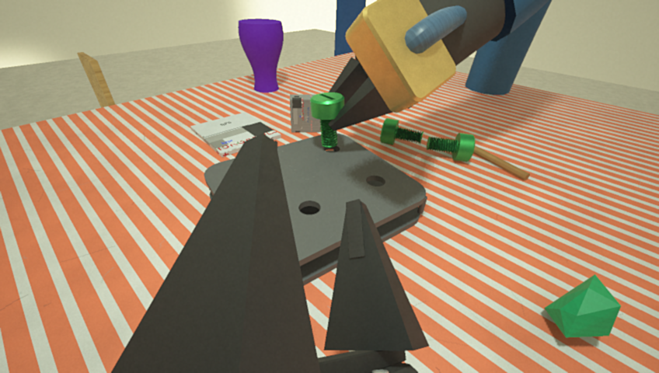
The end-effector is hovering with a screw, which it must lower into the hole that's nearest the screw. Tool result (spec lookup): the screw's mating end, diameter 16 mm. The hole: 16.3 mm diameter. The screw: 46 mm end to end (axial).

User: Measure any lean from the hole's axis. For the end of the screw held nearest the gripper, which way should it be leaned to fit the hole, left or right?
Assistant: right
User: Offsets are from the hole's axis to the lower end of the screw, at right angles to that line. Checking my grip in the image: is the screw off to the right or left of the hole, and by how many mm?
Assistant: Left, 2.3 mm
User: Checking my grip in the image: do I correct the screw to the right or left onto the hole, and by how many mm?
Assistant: Right, 2.3 mm
